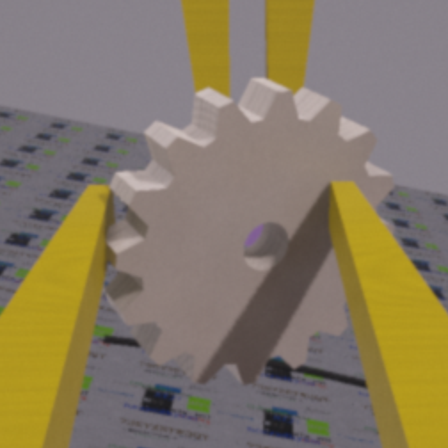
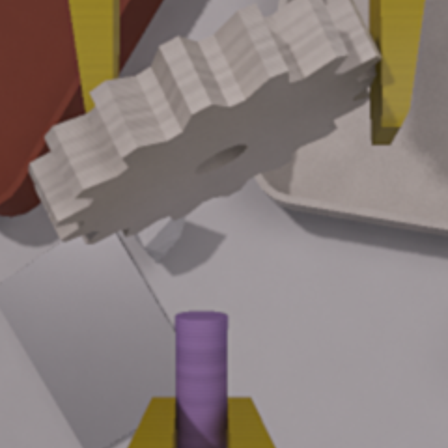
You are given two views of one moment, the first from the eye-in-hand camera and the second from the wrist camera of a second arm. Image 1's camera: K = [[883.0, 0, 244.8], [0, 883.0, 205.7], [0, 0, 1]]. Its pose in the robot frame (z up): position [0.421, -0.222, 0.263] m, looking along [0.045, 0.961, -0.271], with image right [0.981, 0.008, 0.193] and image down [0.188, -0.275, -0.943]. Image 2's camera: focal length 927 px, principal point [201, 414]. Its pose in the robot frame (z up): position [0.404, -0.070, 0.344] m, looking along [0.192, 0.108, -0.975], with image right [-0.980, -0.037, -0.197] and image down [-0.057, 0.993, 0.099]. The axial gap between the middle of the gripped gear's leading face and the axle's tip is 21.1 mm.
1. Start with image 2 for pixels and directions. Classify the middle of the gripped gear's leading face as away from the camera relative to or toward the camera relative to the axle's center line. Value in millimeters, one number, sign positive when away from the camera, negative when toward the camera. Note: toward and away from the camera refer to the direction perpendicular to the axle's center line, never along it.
-2.4
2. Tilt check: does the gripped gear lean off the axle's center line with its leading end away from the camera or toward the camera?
toward
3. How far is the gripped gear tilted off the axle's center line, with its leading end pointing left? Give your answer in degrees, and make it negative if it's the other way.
-26
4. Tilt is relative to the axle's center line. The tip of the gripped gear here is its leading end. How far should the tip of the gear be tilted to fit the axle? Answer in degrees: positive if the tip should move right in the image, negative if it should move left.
-26°
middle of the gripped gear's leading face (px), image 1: [241, 227]
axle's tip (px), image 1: [253, 226]
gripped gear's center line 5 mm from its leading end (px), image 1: [256, 238]
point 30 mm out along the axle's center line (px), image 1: [260, 250]
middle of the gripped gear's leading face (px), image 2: [220, 159]
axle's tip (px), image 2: [201, 315]
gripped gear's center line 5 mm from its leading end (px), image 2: [204, 125]
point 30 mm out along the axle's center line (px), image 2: [201, 88]
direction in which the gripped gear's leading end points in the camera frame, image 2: [0.44, 0.90, 0.00]
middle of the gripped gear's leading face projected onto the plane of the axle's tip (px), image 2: [219, 318]
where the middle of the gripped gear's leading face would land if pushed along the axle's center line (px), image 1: [239, 213]
